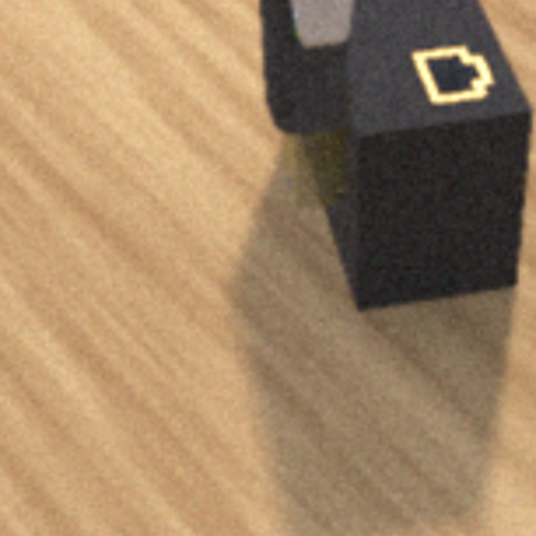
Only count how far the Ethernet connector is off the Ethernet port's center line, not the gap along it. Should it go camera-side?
No.

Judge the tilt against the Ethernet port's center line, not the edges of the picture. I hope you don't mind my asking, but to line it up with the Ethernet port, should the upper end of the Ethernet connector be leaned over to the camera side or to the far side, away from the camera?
Camera side

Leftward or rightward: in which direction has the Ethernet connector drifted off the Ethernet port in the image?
Leftward
